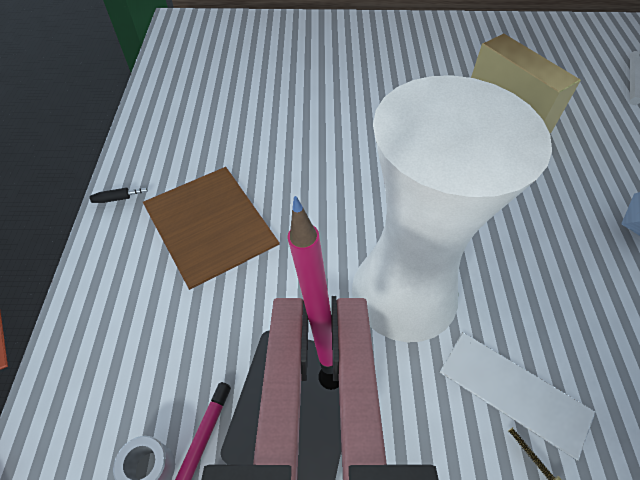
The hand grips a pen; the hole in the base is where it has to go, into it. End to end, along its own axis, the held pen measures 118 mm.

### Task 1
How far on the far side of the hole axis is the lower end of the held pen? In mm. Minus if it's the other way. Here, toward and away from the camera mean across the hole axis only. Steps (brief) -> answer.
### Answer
Lower end at x=330, y=365, hole at x=330, y=377
Gap along the axis ≈ 28.5 mm
Pushed straight in, it lands at x=328, y=385
Its miss has a component of 9.1 px closer to the camera
Scale that way ≈ 2.05 px/mm
Offset = 9.1 / 2.05 = 4.4 mm
Final answer: -4.4

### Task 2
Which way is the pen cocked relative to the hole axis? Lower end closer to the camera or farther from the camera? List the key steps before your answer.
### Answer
Lower end at x=330, y=365
50 mm back along its center line: x=320, y=320
If it were straight, that would be at x=334, y=316
The difference has a component of 5.5 px closer to the camera
At about 2.7 px/mm, that's 5.5 / 2.7 = 2.0 mm
Its tail end leans asin(2.0 / 50) = 2° that way, so its lower end points farther from the camera
Final answer: Farther

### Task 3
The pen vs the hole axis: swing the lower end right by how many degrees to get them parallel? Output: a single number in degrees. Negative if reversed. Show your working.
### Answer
Lower end at x=330, y=365
50 mm back along its center line: x=320, y=320
If it were straight, that would be at x=334, y=316
The difference has a component of 13.0 px left
At about 2.94 px/mm, that's 13.0 / 2.94 = 4.4 mm
Its tail end leans asin(4.4 / 50) = 5° that way, so its lower end points right
Final answer: -5

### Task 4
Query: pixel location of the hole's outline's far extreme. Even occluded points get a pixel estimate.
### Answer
x=332, y=364

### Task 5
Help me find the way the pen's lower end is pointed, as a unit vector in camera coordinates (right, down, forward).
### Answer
[0.08, 0.54, 0.84]

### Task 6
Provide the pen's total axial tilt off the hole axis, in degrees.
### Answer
6°
